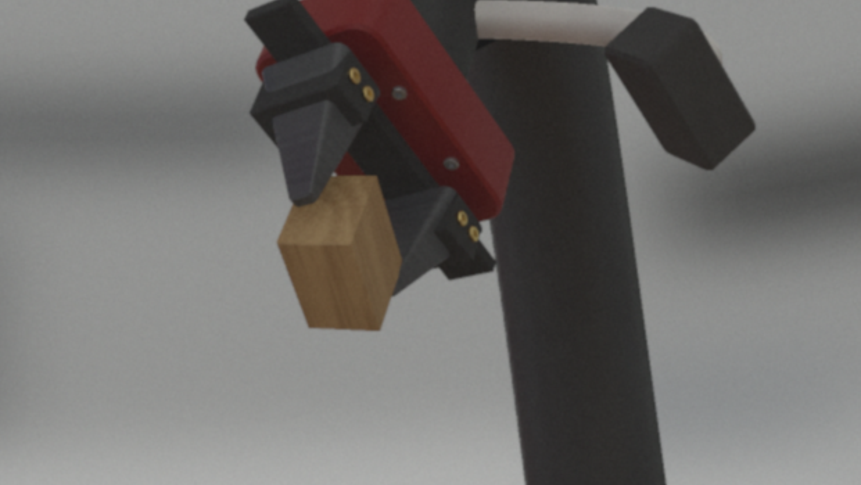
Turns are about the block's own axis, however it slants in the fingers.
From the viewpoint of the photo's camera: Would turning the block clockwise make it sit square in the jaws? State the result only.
No
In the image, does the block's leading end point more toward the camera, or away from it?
Toward
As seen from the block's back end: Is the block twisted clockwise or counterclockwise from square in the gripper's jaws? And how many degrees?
Counterclockwise, 18 deg
